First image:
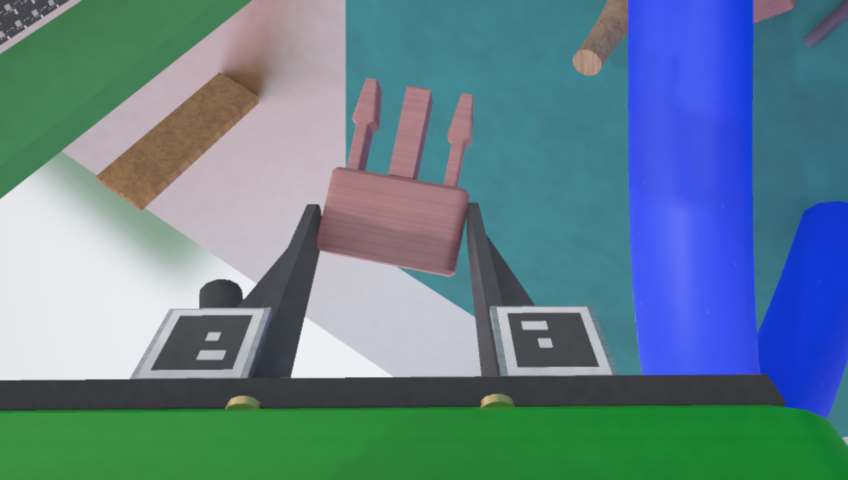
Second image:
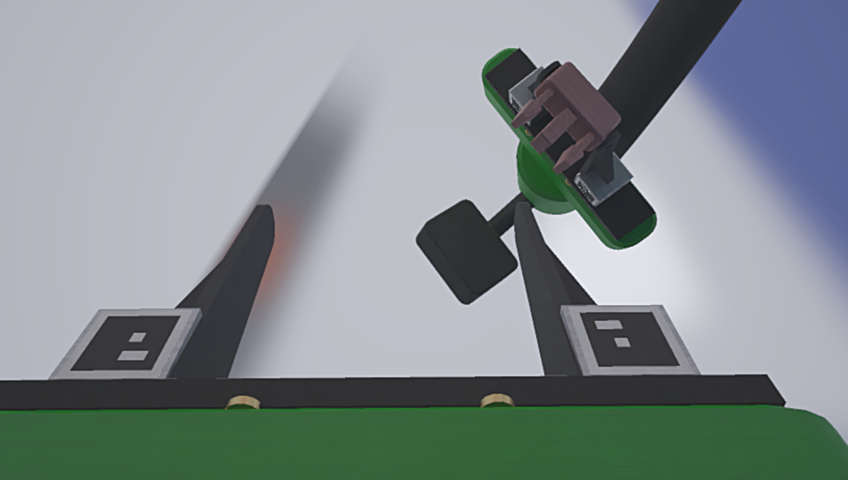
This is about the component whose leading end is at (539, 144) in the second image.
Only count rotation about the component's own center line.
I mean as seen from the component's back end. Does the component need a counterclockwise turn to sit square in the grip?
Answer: no

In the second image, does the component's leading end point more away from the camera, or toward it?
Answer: toward

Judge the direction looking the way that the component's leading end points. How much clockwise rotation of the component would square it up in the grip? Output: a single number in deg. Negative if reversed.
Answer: 5

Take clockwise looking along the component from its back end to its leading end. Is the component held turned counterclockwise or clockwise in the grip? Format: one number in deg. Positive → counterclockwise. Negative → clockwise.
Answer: 5
